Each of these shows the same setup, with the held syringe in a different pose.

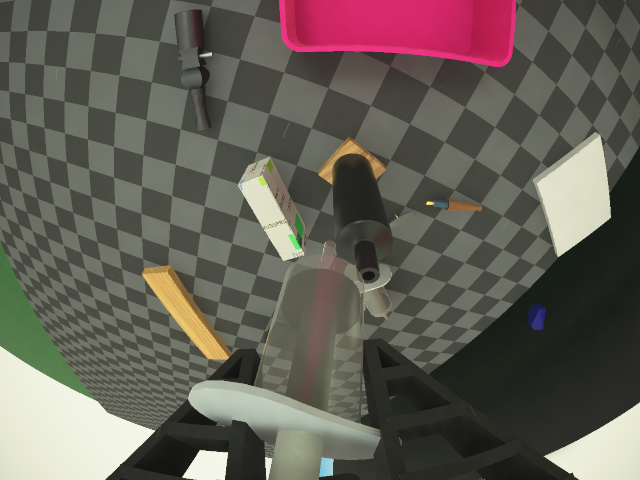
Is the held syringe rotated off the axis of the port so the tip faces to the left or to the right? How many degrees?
Right, 5°
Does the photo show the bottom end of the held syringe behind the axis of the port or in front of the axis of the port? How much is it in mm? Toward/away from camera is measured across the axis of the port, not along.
In front, 27 mm
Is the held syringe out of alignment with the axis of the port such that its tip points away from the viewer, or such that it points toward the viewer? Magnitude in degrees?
Away, 3°
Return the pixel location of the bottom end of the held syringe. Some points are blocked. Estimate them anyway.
x=330, y=245
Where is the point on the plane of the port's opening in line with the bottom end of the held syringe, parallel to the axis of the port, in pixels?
x=330, y=229

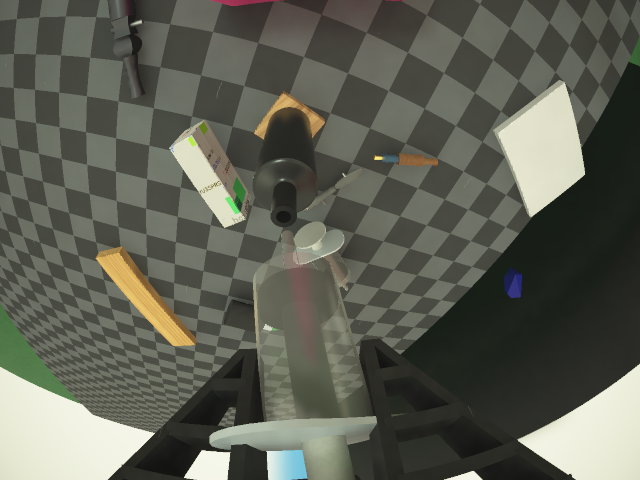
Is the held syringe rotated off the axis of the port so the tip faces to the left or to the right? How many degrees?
Left, 7°
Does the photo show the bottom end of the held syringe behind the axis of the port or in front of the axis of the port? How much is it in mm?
In front, 2 mm
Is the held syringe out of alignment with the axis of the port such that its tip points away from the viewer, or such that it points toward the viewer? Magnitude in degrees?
Toward, 2°
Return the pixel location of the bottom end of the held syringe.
x=286, y=234
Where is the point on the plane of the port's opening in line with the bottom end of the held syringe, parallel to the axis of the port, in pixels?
x=287, y=212

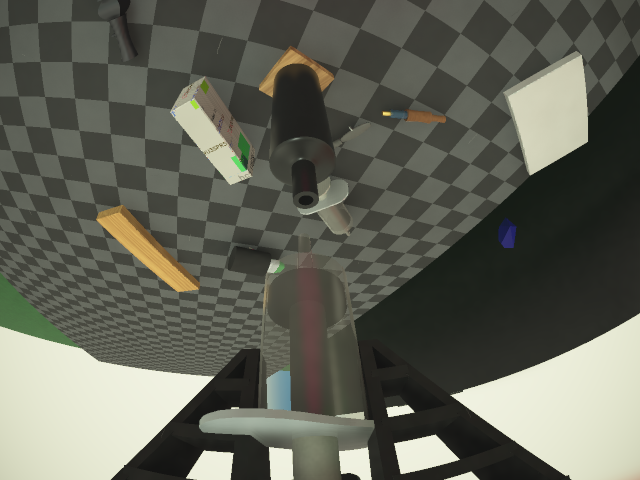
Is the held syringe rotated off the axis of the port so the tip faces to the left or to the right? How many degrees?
Right, 1°
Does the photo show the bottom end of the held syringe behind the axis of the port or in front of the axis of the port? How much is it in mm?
0 mm
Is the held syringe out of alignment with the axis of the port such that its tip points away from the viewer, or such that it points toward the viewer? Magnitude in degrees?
Away, 15°
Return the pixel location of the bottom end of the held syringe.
x=304, y=237
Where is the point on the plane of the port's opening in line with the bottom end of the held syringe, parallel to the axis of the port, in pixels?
x=301, y=199

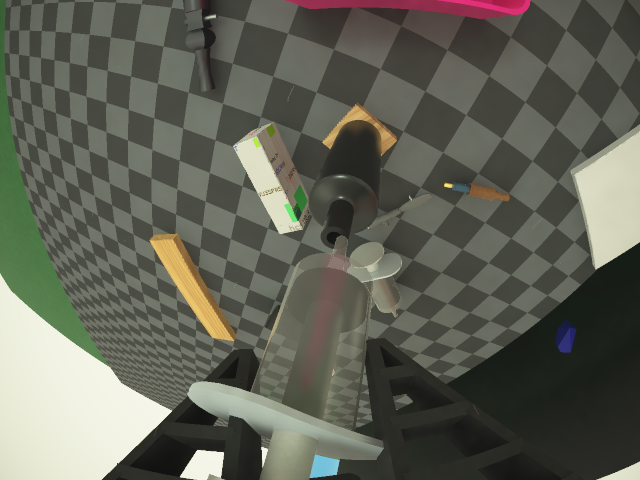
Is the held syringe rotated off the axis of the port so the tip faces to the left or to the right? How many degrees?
0°
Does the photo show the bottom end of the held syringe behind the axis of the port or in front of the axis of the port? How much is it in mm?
In front, 1 mm
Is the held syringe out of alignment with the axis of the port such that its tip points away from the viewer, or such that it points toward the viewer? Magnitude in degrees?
Toward, 1°
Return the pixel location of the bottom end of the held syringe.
x=342, y=240
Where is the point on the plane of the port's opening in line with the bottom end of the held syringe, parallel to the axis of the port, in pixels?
x=342, y=238

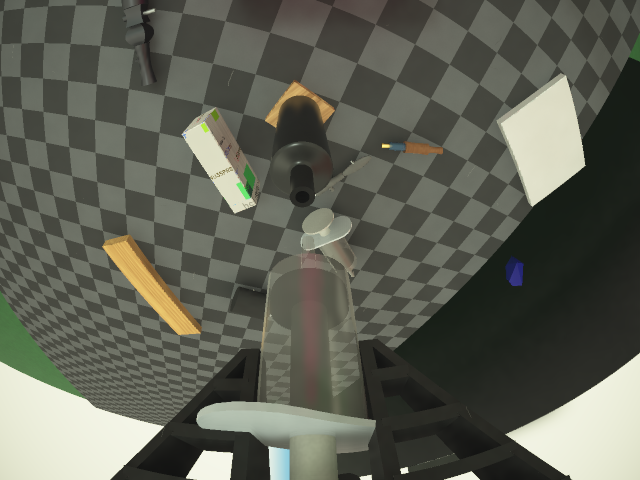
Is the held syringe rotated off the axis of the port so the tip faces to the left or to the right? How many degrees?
Right, 2°
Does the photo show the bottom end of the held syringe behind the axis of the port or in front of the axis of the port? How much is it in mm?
Behind, 4 mm
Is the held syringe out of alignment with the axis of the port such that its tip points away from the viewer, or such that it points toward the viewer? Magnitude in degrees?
Away, 3°
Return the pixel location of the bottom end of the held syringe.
x=308, y=240
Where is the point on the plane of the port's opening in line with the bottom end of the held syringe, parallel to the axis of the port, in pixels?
x=306, y=205
